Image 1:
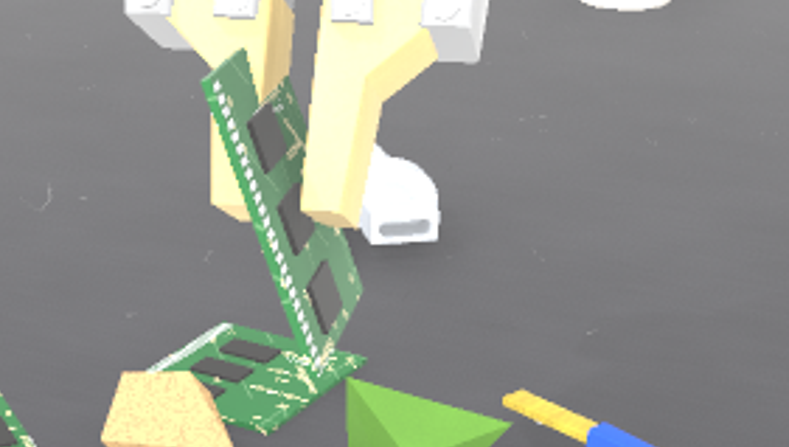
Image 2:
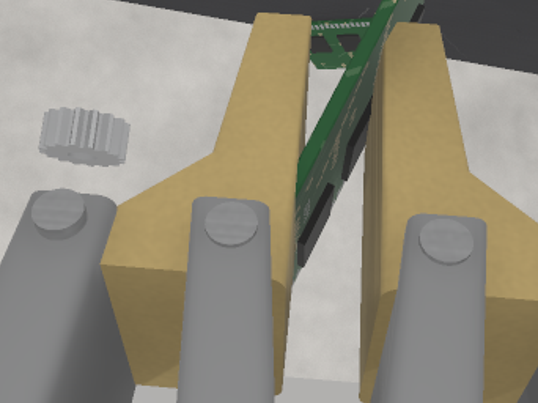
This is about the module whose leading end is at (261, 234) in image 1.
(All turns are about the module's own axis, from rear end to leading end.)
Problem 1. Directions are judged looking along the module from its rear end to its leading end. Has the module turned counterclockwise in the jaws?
No
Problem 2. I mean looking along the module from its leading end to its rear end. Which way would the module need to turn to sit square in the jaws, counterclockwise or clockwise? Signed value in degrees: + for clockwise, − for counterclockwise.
21.9
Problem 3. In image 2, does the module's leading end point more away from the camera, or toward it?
Away
